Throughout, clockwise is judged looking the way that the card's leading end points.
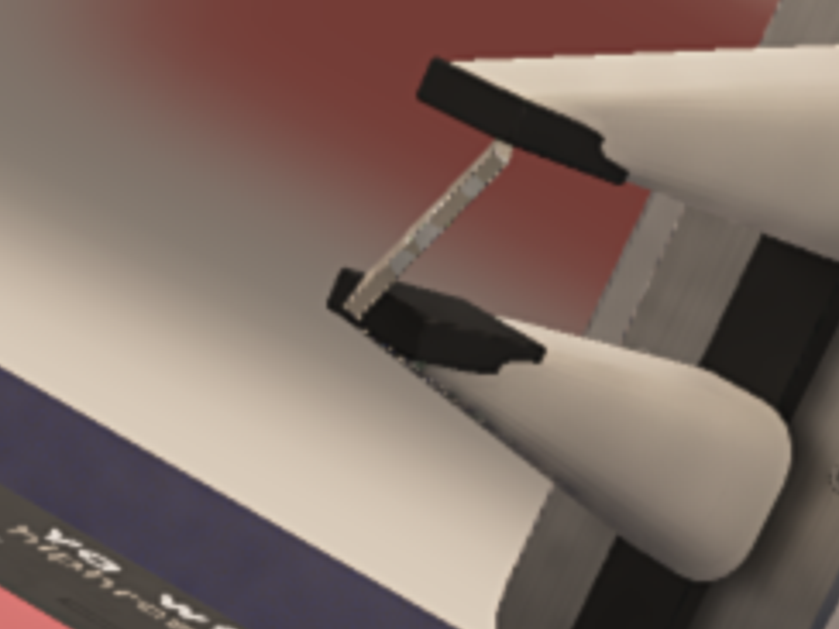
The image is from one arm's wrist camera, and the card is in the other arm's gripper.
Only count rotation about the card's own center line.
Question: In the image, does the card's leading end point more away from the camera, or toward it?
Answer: Toward

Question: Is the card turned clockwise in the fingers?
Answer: No

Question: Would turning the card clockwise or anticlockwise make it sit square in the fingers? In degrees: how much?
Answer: Clockwise, 20°
